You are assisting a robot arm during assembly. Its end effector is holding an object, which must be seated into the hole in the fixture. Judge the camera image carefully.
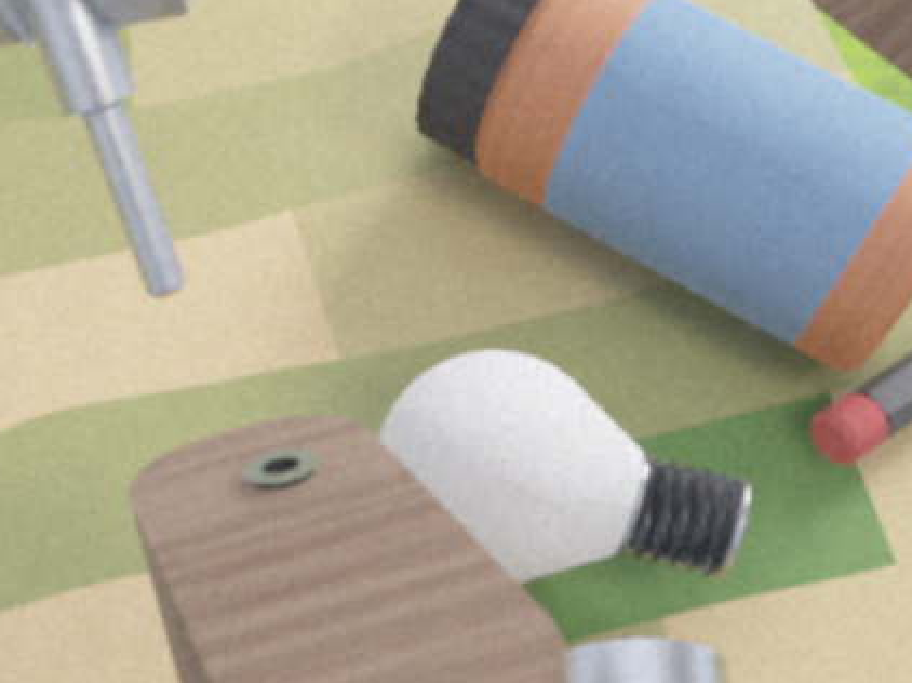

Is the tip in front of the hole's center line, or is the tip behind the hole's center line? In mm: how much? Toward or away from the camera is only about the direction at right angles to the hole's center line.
17 mm in front
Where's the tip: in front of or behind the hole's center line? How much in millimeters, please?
17 mm in front
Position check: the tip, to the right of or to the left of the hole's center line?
left
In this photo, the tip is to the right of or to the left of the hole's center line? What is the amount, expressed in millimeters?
8 mm left
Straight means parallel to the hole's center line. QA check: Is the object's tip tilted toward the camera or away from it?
The tip is tilted 3° toward the camera.
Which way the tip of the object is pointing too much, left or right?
It points too much to the right.
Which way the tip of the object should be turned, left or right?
It should be turned to the left.
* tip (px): (168, 292)
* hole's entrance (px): (280, 466)
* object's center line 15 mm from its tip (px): (111, 135)
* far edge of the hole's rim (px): (278, 458)
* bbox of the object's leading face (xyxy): [154, 286, 181, 298]
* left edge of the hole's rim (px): (261, 470)
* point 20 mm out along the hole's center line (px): (246, 299)
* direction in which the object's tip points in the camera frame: [0.31, 0.84, 0.44]
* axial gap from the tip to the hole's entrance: 27 mm
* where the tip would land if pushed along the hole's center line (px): (227, 544)
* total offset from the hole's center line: 18 mm
